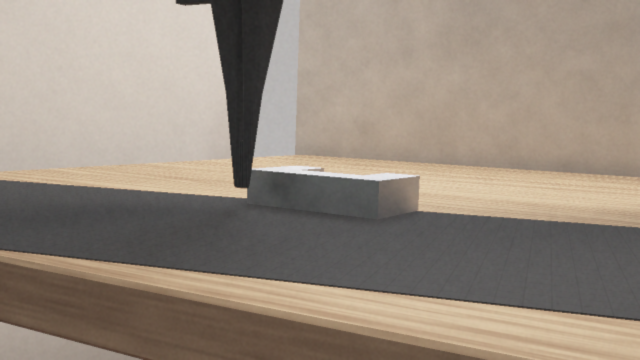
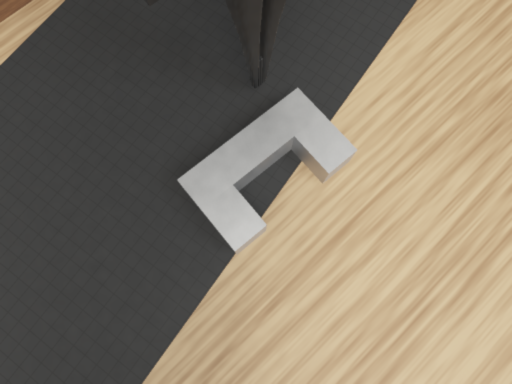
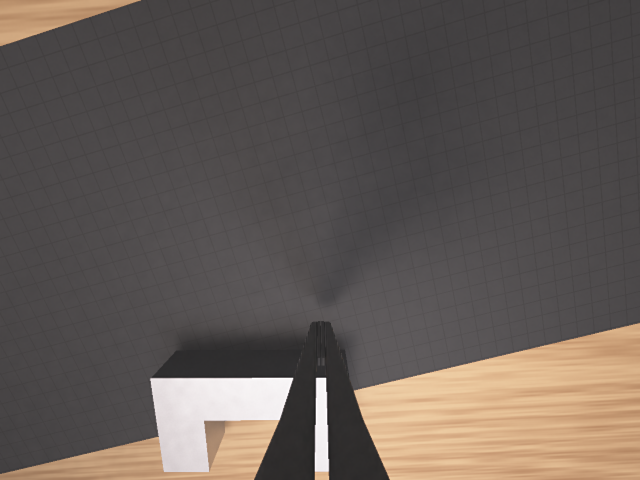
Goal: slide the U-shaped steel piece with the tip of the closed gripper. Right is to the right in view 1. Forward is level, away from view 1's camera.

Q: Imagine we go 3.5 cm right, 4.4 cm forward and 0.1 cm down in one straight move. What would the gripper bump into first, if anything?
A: The U-shaped steel piece
